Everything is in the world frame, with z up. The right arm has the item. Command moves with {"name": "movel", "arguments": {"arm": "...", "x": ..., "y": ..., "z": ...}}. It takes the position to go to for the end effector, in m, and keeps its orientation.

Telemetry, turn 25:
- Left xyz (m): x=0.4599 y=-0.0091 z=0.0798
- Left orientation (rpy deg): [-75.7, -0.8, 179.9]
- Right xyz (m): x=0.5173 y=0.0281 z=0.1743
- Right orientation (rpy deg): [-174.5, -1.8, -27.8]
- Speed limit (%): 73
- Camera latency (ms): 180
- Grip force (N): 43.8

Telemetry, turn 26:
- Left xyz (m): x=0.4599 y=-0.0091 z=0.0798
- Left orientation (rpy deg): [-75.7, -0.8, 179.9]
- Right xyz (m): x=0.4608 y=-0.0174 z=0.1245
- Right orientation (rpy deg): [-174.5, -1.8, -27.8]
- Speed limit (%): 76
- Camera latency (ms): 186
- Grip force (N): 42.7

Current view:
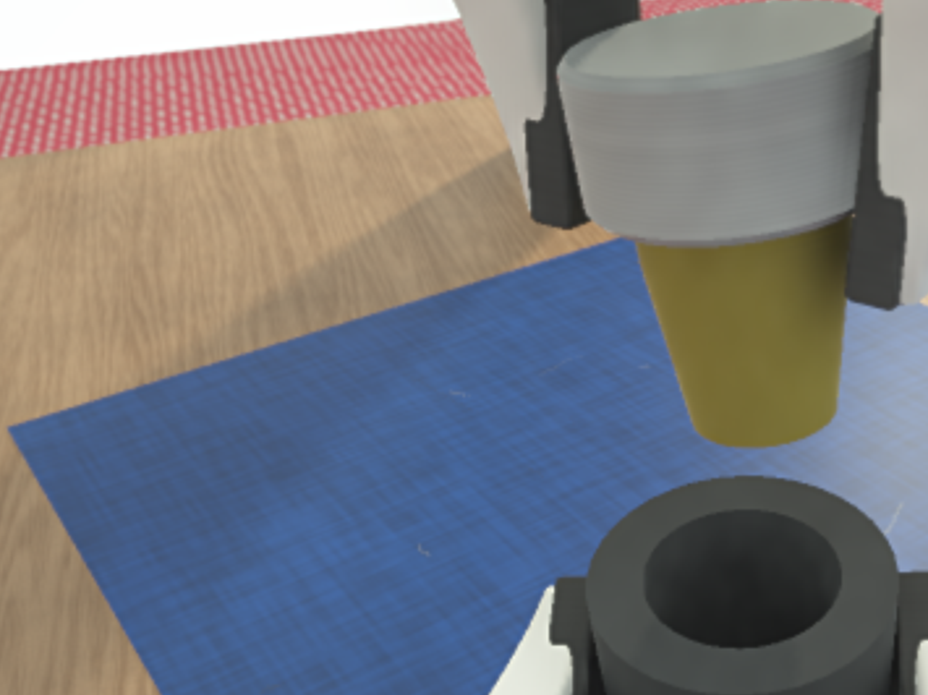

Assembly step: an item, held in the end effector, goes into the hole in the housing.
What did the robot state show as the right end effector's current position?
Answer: x=0.4608 y=-0.0174 z=0.1245

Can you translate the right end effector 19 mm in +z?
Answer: {"name": "movel", "arguments": {"arm": "right", "x": 0.4608, "y": -0.0174, "z": 0.1435}}
